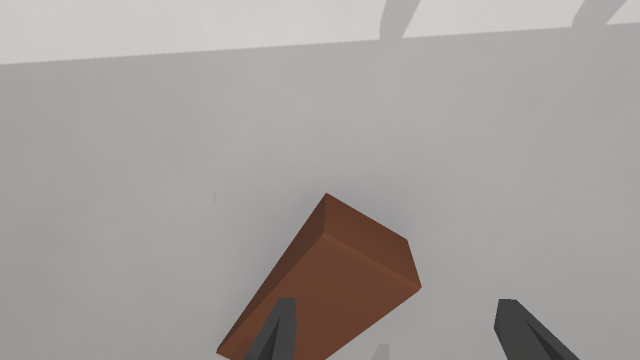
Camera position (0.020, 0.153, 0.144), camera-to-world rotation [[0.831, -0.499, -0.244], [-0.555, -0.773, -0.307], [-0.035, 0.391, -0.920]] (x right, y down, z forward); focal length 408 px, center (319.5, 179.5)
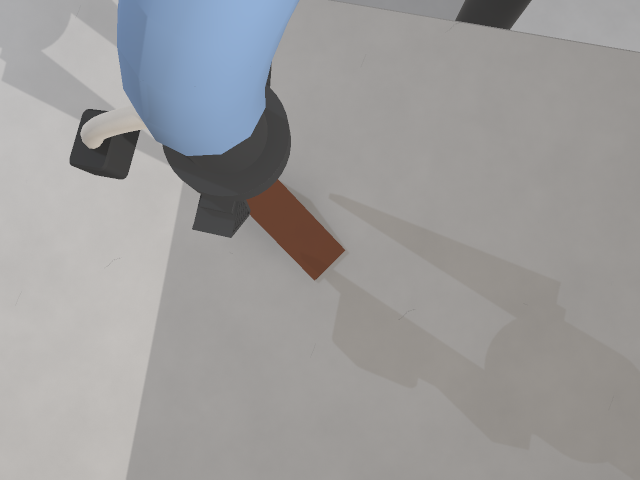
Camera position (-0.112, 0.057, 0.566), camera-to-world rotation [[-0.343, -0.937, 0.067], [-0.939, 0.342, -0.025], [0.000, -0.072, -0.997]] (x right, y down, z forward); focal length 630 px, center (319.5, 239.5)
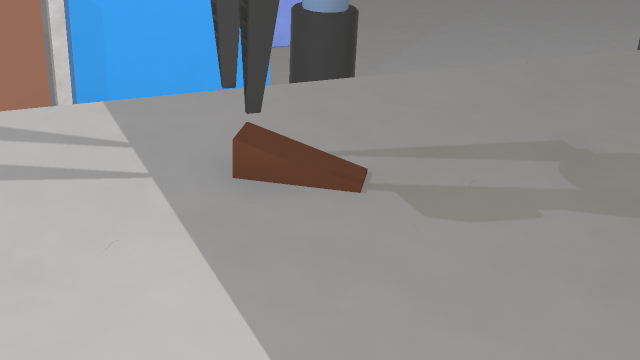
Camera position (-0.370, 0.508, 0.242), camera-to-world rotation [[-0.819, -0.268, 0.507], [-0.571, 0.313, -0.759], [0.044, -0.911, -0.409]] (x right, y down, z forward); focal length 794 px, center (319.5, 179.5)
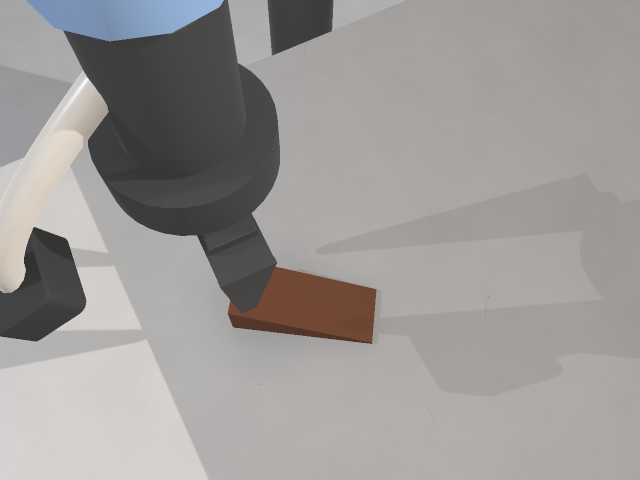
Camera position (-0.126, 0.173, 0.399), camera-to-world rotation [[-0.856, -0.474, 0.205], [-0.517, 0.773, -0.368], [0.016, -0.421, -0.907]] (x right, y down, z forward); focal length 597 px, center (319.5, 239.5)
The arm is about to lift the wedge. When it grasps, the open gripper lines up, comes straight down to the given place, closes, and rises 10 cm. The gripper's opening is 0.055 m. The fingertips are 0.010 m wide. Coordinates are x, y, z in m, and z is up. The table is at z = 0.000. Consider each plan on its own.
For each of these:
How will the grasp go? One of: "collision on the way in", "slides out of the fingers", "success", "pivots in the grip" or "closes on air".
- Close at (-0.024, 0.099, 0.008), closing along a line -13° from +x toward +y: slides out of the fingers
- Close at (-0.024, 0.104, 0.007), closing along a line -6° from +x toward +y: slides out of the fingers
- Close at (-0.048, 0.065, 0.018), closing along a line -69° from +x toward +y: success
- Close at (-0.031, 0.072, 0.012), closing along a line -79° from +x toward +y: success
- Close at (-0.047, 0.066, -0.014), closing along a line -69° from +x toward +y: collision on the way in
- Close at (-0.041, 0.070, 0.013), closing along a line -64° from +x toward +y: success
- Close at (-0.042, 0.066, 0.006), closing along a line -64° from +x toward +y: success
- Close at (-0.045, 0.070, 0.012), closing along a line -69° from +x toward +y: success
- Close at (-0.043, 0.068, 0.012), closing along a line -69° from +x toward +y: success
